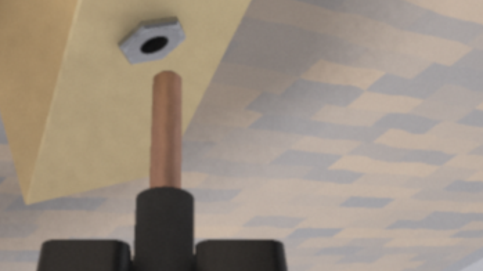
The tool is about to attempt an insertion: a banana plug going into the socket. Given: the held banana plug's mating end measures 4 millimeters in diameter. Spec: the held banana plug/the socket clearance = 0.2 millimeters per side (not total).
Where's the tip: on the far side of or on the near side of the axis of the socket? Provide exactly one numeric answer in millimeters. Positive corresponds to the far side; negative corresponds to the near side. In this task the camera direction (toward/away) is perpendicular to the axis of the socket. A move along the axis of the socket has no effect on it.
-1.3
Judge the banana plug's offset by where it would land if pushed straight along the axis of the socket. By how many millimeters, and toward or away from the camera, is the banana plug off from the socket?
1.3 mm toward the camera.
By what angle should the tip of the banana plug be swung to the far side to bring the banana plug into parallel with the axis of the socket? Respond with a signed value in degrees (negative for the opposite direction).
-8
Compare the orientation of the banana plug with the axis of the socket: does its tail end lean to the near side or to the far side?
near side
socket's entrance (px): [154, 44]
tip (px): [167, 75]
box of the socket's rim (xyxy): [139, 35, 168, 53]
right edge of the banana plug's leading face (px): [177, 74]
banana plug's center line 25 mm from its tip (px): [164, 255]
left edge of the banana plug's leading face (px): [157, 77]
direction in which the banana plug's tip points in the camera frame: [0.00, -0.77, 0.64]
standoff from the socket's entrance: 6.1 mm
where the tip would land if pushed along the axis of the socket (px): [152, 40]
